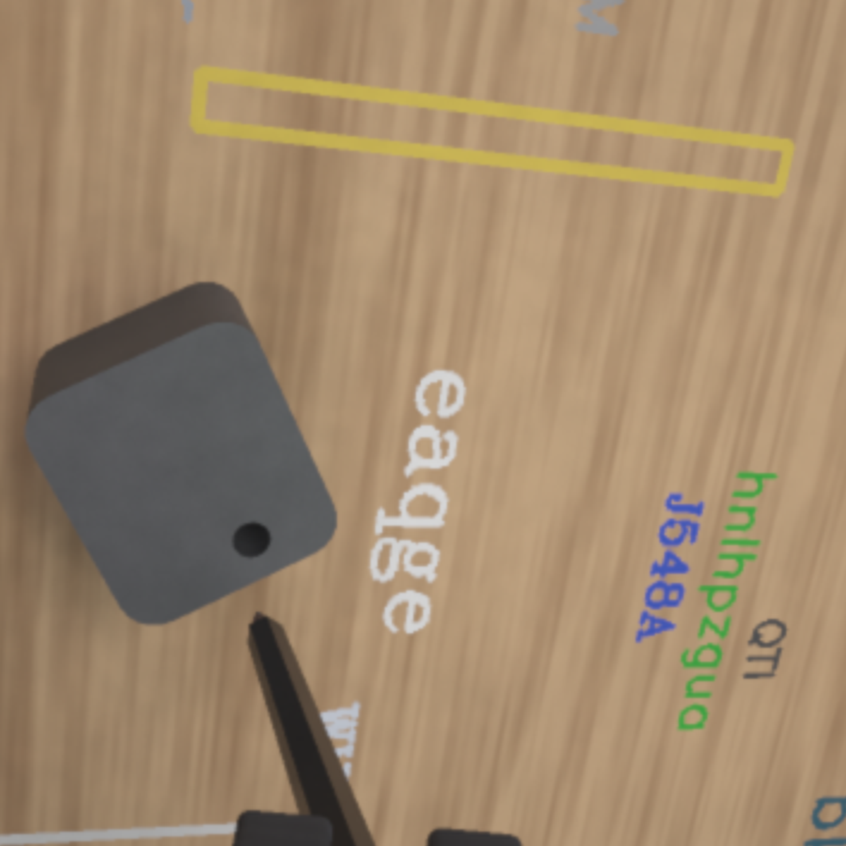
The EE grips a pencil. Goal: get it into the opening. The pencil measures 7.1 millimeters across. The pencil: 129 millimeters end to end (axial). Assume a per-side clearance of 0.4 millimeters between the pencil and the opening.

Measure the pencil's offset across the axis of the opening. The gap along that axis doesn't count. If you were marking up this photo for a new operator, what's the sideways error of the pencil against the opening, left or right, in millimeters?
Left, 3 mm
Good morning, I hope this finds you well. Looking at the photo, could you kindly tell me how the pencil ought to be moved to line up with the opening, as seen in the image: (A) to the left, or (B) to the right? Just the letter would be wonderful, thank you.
B
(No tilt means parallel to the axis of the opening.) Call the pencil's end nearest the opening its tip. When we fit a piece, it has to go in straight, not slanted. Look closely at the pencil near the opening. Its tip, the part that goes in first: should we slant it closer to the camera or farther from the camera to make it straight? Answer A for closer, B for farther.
A
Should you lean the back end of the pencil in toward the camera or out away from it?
away
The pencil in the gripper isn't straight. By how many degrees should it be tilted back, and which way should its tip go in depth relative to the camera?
13°, tip toward the camera
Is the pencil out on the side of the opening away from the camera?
Yes
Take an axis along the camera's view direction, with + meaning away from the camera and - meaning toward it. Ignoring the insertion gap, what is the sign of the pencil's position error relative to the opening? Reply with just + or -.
+
